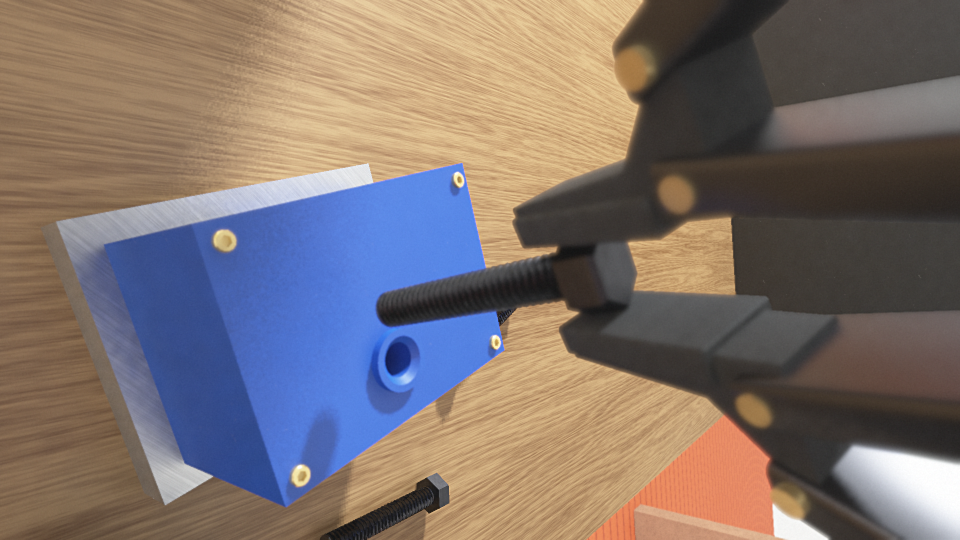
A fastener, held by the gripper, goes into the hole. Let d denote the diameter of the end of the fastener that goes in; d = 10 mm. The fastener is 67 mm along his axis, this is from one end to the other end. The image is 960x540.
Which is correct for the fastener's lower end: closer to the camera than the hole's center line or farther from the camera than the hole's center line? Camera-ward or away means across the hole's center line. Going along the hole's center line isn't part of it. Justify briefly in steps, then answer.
Leading end at (389, 309), hole at (402, 360)
Gap along the axis ≈ 11.8 mm
Pushed straight in, it lands at (361, 309)
Its miss has a component of 44.7 px closer to the camera
Scale that way ≈ 2.67 px/mm
Offset = 44.7 / 2.67 = 16.7 mm
So: closer

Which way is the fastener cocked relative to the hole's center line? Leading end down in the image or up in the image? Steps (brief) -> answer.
Leading end at (389, 309)
50 mm back along its center line: (541, 279)
If it were straight, that would be at (551, 309)
The difference has a component of 28.0 px up in the image
At about 4.88 px/mm, that's 28.0 / 4.88 = 5.7 mm
Its rear end leans asin(5.7 / 50) = 7° that way, so its leading end points down in the image
So: down

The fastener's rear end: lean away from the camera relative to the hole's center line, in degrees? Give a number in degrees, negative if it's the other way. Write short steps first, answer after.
Leading end at (389, 309)
50 mm back along its center line: (541, 279)
If it were straight, that would be at (551, 309)
The difference has a component of 8.9 px closer to the camera
At about 2.66 px/mm, that's 8.9 / 2.66 = 3.3 mm
Its rear end leans asin(3.3 / 50) = 4° that way, so its leading end points farther from the camera
So: -4

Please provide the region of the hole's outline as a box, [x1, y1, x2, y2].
[389, 342, 415, 378]

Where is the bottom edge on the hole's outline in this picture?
(401, 378)

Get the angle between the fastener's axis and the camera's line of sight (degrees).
38°

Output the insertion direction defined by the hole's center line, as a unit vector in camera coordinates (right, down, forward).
[-0.77, 0.05, 0.63]

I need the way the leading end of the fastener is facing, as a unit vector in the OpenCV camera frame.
[-0.73, 0.17, 0.66]
